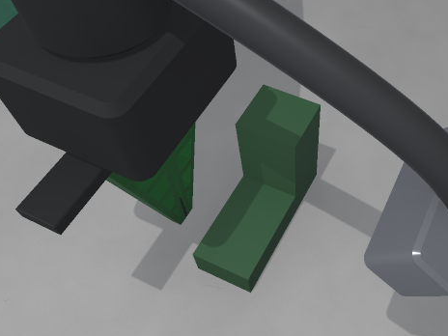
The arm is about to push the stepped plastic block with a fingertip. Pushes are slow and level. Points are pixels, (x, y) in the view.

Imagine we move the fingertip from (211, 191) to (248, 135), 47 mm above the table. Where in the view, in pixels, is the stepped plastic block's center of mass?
(268, 179)

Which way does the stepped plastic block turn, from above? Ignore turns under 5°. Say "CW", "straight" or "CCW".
CW
